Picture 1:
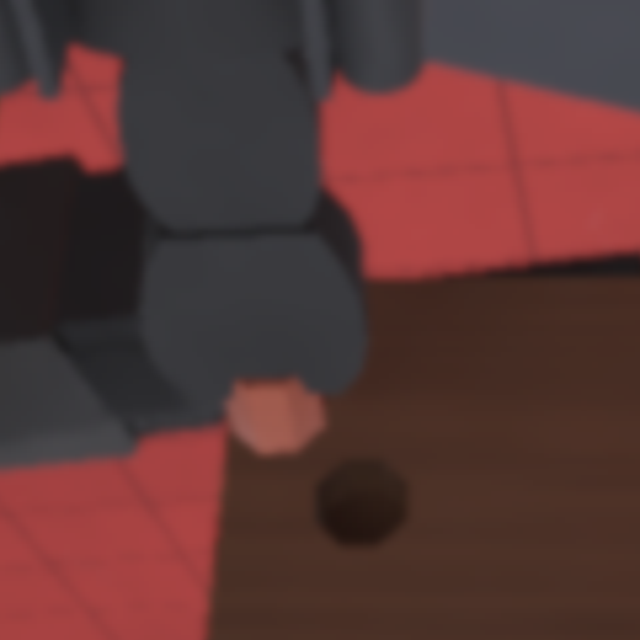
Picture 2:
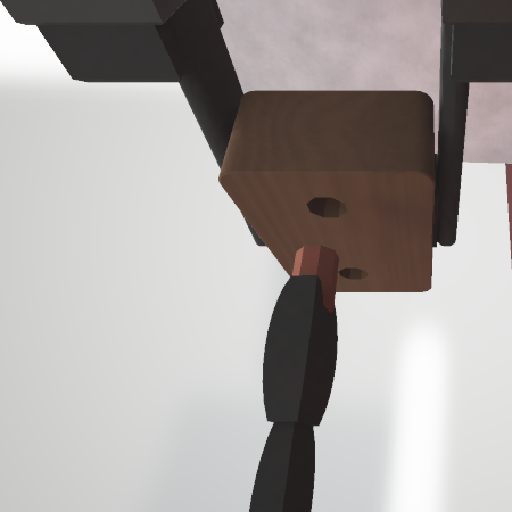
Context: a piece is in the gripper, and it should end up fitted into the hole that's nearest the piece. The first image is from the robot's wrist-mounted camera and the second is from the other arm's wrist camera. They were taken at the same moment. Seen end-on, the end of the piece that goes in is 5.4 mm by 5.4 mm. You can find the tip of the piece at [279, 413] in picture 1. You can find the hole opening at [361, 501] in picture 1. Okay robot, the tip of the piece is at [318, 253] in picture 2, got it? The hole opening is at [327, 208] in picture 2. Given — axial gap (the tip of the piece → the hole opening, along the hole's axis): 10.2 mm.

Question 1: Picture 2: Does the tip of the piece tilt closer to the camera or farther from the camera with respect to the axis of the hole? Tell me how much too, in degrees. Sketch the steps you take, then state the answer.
Tip at [318, 253]
20 mm back along its center line: [296, 410]
If it were straight, that would be at [296, 410]
The difference has a component of 0.0 px farther from the camera
At about 0.86 px/mm, that's 0.0 / 0.86 = 0.0 mm
Its tail end leans asin(0.0 / 20) = 0° that way
So: 0°
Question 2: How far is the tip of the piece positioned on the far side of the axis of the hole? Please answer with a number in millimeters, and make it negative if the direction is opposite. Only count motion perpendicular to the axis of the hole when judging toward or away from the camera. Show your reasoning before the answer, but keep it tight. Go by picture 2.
Picture 2: tip at [318, 253], hole at [327, 208]
Picture 1: tip at [279, 413], hole at [361, 501]
Let g be the gap along the axis, d the offset away from picture 2's camera, and s the offset to the right in picture 2
s ≈ -0.4 mm
In picture 2 it looks 6.4 mm out along the axis: 0.85 g + 0.52 d = 6.4
In picture 1 it looks -4.1 mm across the axis (right is positive): 0.9 d + 0.44 s = -4.1
Solving: g = 10.2 mm, d = -4.4 mm
So: -4.4
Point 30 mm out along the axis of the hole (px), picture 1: [324, 240]
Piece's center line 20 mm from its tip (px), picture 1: [242, 225]
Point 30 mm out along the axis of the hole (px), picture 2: [300, 412]
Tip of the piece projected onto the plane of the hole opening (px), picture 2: [326, 192]
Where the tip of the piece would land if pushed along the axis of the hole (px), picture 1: [295, 490]
